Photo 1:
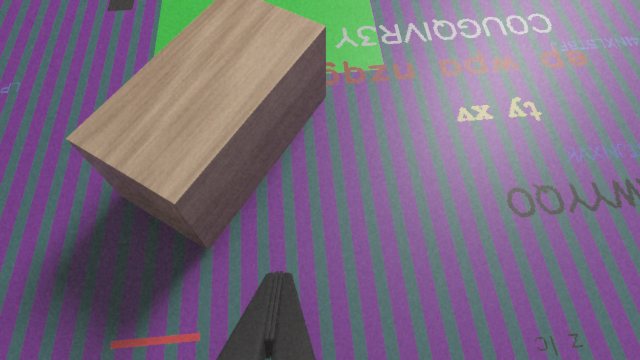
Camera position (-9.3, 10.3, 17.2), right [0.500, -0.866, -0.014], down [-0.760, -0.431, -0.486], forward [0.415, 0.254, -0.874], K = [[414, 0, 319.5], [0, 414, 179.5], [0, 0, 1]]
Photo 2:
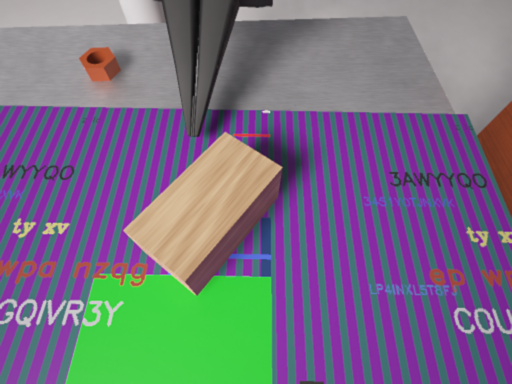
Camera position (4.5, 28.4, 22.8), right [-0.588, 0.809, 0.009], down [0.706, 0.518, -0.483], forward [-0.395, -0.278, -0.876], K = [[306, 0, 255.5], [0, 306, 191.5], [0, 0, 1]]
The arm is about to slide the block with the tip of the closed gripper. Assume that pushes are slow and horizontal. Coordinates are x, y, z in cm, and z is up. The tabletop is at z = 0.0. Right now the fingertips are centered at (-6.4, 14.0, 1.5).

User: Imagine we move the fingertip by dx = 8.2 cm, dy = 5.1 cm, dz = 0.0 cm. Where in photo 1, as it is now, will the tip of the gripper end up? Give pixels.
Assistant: (281, 86)

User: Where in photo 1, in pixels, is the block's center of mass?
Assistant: (219, 113)

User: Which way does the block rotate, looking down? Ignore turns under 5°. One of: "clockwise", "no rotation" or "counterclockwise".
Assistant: counterclockwise

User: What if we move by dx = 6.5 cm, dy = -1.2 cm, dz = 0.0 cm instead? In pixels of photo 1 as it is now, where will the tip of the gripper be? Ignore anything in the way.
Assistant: (383, 166)

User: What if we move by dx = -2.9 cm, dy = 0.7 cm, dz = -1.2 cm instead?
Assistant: (226, 344)

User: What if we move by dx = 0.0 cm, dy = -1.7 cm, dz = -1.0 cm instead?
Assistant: (318, 307)

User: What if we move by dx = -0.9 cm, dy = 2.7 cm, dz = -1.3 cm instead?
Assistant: (217, 276)
